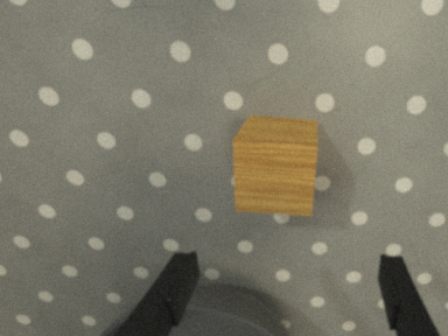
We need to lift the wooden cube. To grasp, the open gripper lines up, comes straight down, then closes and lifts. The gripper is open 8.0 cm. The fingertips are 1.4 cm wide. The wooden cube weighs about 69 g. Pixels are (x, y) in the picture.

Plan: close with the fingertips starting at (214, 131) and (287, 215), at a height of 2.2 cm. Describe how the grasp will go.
It slips out as the fingers close.
